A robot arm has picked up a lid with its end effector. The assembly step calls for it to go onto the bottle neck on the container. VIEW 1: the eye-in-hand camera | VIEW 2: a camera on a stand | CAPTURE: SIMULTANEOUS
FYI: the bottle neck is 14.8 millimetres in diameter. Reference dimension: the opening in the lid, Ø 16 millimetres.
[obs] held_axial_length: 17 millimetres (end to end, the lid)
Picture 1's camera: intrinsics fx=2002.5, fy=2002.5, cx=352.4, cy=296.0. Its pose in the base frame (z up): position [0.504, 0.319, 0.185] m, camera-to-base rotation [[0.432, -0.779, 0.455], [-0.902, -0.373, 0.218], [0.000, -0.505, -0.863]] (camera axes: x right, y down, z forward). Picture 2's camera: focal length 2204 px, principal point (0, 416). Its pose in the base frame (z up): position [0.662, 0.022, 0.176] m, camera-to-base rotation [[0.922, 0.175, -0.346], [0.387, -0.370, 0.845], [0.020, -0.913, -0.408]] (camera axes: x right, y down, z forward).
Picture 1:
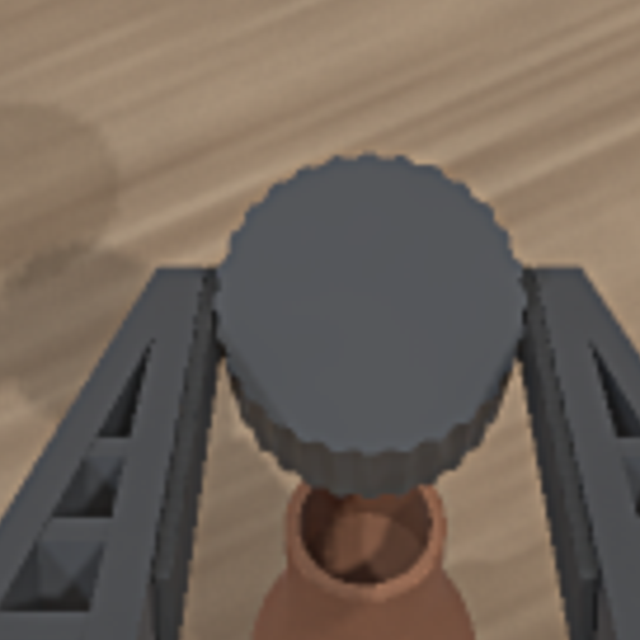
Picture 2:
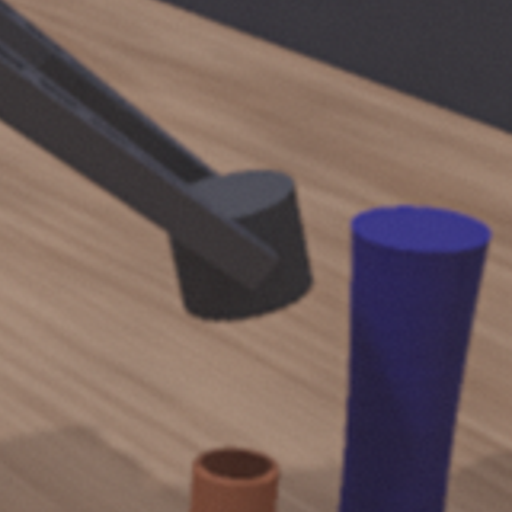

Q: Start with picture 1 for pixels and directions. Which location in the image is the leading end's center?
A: (368, 360)
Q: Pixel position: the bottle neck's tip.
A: (365, 523)
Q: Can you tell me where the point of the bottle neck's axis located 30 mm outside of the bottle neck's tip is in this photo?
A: (367, 367)
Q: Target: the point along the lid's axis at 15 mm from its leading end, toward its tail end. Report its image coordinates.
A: (369, 309)
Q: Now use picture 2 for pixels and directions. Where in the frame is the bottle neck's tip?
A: (236, 464)
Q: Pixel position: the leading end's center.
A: (248, 293)
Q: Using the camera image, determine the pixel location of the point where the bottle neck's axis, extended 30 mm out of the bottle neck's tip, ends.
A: (247, 299)
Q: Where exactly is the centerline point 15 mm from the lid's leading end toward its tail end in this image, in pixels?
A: (230, 209)
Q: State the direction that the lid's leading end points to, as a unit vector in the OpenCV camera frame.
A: [0.23, 0.88, 0.41]
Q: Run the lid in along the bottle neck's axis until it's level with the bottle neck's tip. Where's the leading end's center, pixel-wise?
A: (236, 464)
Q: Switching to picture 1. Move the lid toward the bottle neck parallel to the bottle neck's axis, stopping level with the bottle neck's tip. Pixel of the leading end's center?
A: (366, 523)
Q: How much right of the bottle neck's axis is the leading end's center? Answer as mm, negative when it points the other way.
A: 0.1
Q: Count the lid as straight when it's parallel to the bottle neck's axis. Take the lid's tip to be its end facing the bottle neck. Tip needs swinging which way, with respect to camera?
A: Toward the camera.
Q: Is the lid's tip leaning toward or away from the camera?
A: It's leaning away from the camera.
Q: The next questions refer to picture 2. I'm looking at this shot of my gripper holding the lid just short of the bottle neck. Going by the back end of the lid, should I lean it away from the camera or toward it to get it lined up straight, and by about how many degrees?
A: Away from the camera, 3°
